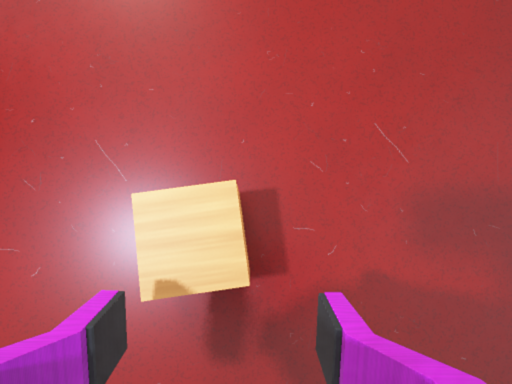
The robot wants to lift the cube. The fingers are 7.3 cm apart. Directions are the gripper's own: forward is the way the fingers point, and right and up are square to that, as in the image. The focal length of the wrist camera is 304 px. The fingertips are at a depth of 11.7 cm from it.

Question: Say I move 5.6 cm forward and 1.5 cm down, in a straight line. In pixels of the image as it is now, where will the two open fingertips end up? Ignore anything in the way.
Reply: (167, 290) and (294, 291)

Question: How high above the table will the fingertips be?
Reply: 1.8 cm

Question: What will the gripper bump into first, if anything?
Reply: The cube
